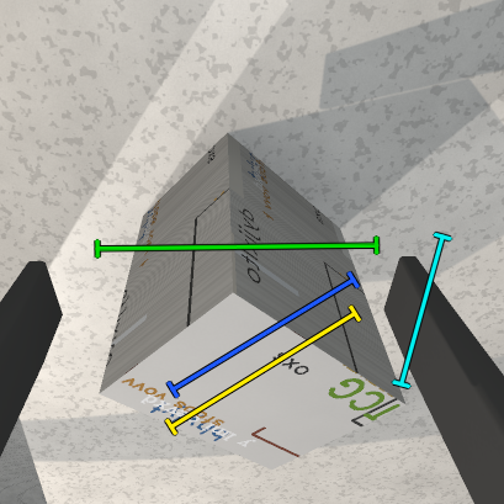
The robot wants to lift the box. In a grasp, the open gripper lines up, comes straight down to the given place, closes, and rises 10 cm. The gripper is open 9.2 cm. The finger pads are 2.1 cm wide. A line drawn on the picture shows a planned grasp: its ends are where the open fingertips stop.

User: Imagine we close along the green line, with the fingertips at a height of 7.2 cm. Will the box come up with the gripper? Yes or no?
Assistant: No
